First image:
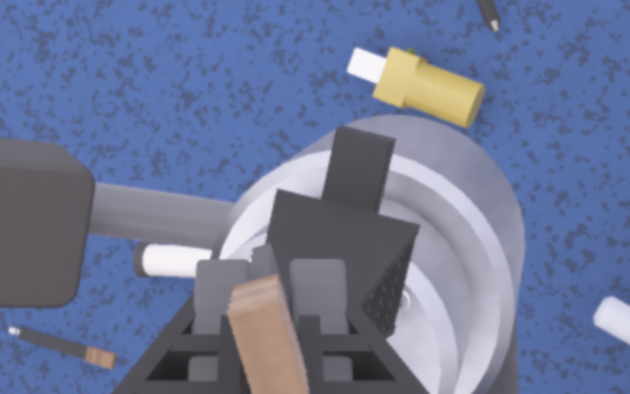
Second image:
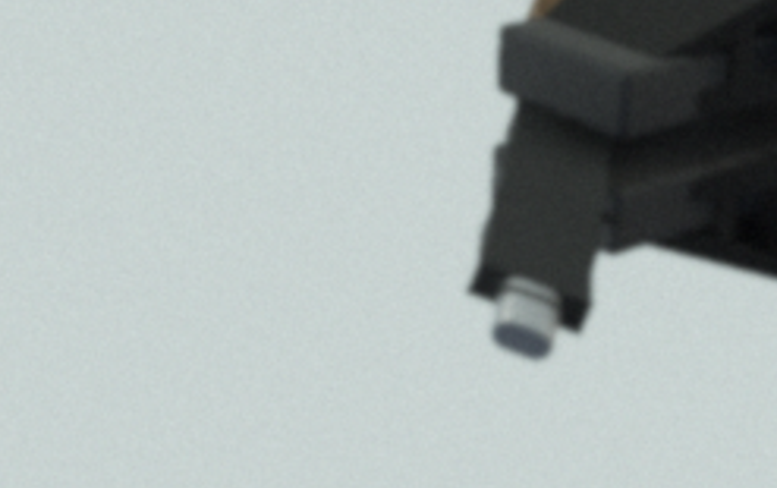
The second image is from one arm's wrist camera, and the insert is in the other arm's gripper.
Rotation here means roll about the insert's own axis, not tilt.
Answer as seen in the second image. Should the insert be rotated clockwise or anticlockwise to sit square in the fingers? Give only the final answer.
Anticlockwise
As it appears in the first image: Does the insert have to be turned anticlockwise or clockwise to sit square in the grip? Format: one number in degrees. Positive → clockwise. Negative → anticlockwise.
+17
